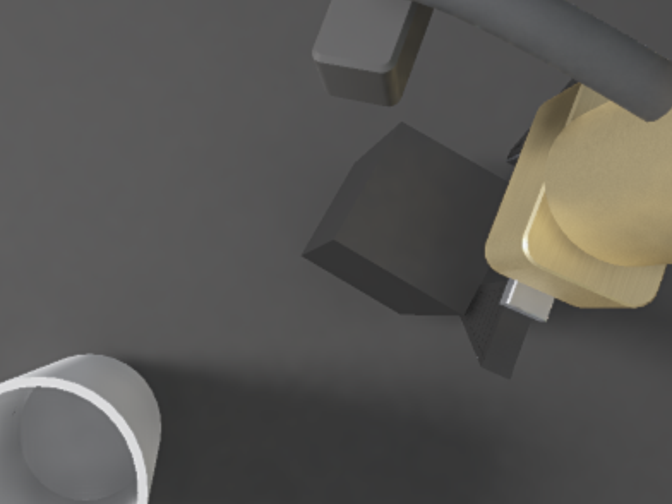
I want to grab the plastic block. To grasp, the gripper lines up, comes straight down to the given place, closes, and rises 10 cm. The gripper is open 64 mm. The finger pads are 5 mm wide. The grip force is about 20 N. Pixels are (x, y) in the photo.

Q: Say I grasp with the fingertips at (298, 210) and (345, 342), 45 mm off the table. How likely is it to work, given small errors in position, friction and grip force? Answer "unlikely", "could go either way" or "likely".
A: unlikely
